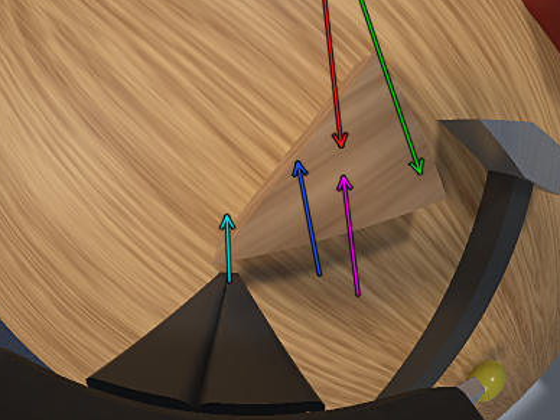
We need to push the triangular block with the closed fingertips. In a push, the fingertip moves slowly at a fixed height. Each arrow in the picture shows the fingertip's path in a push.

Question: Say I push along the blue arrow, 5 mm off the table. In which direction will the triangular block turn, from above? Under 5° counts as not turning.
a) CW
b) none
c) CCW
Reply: a
